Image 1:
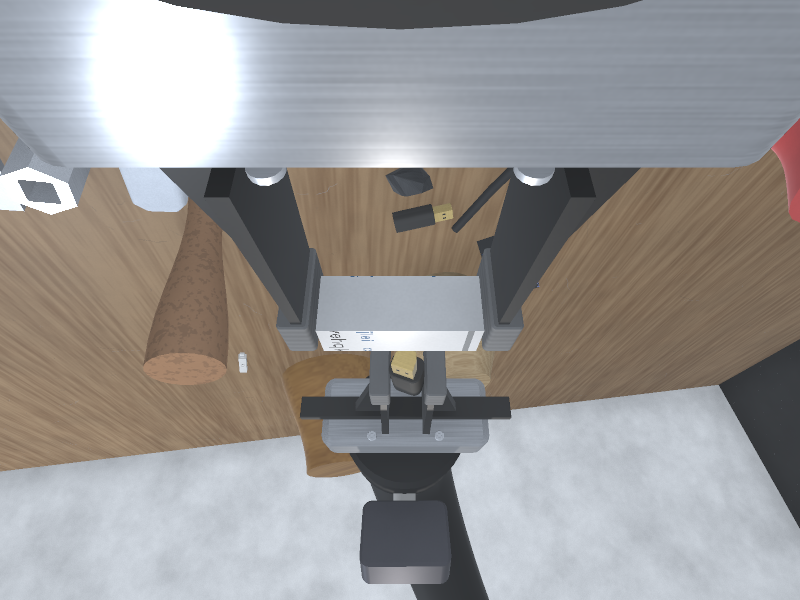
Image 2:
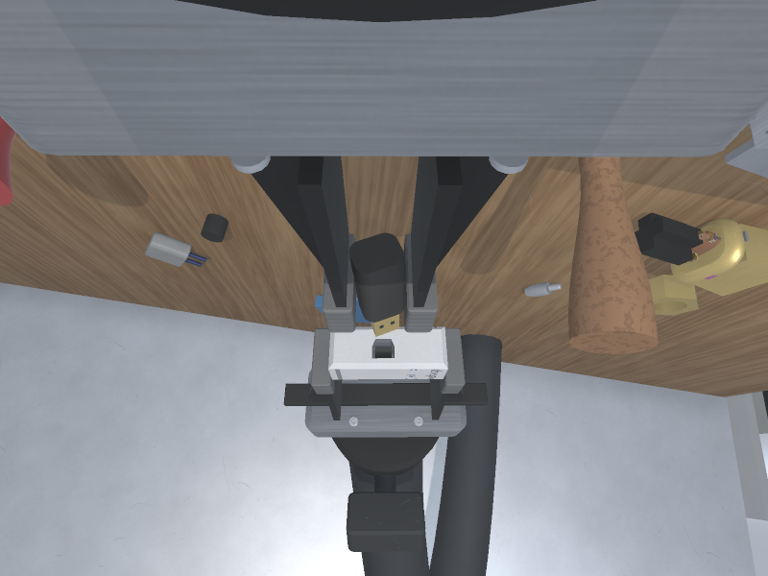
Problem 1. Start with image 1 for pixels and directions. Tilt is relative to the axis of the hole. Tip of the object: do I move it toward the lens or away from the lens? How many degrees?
Away from the lens, 5°
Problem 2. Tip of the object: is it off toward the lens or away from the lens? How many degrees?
Toward the lens, 5°
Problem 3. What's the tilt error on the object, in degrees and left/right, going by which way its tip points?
3° left
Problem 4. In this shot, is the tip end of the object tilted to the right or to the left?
It's tilted to the left.
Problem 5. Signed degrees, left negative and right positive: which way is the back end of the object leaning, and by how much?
+3°
